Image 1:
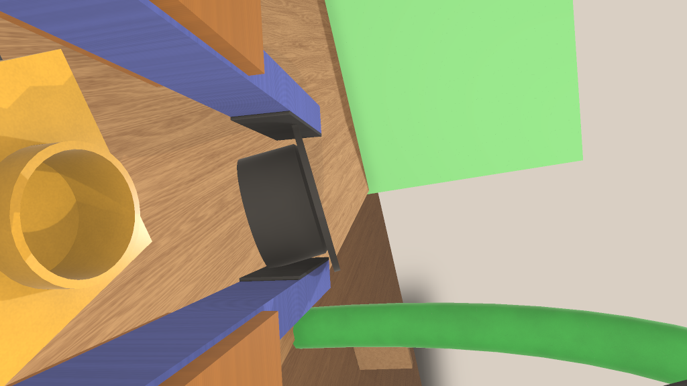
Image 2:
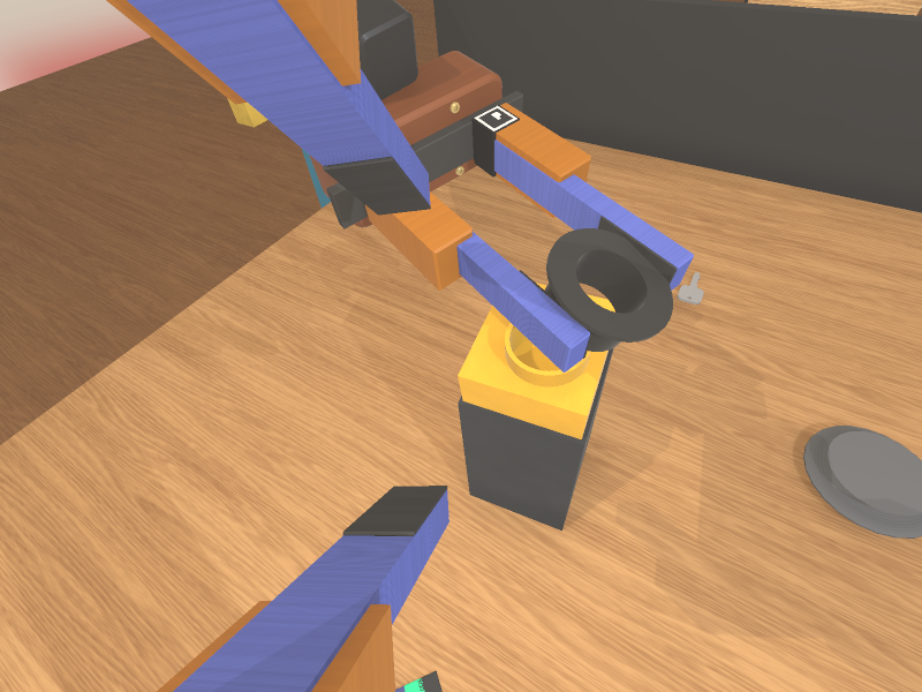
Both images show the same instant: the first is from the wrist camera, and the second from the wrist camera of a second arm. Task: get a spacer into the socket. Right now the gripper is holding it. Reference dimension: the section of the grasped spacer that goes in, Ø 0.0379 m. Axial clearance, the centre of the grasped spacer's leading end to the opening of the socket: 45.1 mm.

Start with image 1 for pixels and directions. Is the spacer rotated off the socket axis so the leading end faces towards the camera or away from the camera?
Towards

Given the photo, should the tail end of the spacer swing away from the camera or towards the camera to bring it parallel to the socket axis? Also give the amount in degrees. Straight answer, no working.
17° towards

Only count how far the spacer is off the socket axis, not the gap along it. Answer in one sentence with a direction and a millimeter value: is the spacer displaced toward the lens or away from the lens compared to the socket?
It is displaced 23 mm away from the lens.

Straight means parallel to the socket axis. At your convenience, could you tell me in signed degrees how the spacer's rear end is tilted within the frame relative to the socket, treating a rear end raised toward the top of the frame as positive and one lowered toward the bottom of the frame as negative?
+13°

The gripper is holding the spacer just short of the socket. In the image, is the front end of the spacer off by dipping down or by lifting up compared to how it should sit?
down
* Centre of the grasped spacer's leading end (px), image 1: (256, 214)
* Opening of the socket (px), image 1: (86, 213)
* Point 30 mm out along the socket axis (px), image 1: (171, 208)
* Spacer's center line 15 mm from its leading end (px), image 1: (300, 201)
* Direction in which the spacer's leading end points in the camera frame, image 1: [-0.96, 0.28, -0.06]
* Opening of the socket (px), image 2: (547, 338)
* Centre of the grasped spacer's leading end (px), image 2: (584, 311)
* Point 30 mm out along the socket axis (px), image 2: (550, 300)
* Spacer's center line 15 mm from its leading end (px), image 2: (603, 290)
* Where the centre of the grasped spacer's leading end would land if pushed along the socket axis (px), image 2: (575, 370)
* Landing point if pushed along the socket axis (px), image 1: (141, 220)
